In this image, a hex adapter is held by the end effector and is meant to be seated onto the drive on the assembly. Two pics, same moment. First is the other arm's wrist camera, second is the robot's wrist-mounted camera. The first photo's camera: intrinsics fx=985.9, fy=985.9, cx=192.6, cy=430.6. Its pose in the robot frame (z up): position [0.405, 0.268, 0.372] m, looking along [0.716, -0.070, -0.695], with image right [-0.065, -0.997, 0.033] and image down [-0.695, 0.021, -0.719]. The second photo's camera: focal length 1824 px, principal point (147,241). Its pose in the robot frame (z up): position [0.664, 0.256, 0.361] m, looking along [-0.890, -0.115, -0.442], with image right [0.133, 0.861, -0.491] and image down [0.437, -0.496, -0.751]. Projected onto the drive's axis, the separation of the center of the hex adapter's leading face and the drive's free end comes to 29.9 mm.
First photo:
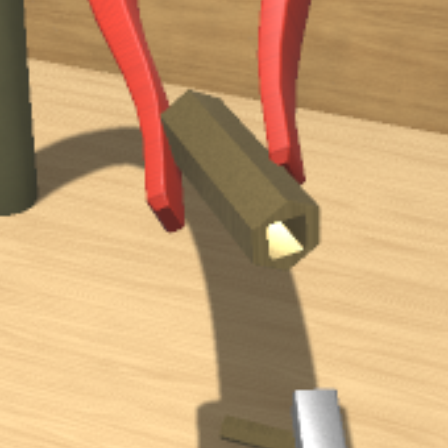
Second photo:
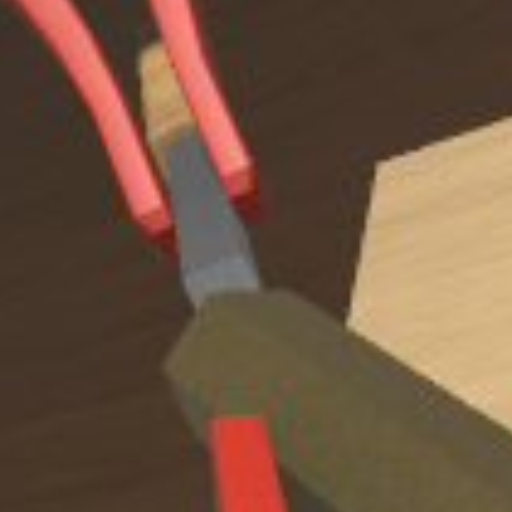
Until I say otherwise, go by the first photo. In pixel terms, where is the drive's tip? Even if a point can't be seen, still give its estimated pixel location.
(313,401)

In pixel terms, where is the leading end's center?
(287,237)

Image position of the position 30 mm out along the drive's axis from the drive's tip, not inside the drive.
(291,251)

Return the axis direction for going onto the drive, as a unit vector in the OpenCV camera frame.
[0.06, 0.83, -0.55]

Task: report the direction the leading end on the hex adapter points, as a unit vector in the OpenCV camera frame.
[0.37, 0.65, -0.67]

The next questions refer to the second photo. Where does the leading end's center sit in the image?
(239,361)

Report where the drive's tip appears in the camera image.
(225,294)

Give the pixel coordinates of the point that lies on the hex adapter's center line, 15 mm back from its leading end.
(330,429)

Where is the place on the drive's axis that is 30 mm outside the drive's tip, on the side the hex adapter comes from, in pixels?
(249,402)

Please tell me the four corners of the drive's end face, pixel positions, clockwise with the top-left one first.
(181,279), (241,251), (269,308), (209,336)

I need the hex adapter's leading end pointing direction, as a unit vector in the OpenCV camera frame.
[-0.40, -0.27, 0.88]

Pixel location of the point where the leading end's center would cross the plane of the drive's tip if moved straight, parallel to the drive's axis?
(217,259)

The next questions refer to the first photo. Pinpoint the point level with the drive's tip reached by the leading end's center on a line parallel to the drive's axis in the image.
(310,388)

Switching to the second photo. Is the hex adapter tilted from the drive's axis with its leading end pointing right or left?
Left

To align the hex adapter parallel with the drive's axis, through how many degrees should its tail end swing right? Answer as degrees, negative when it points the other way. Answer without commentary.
-21

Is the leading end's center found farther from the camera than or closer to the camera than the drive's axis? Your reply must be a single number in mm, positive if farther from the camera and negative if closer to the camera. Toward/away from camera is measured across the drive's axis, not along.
-3.6

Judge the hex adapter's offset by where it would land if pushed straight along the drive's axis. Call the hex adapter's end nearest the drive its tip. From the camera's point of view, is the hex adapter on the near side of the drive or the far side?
The near side.

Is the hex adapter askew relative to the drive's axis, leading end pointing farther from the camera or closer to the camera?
Closer

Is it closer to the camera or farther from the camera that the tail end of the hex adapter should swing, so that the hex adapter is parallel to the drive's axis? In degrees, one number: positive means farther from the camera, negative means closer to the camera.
-7

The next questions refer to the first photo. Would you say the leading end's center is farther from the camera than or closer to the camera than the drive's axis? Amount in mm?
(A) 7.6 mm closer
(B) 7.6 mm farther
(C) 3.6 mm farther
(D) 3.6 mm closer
D

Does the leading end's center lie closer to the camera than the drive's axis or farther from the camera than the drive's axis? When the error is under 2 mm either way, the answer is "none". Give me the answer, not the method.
Closer
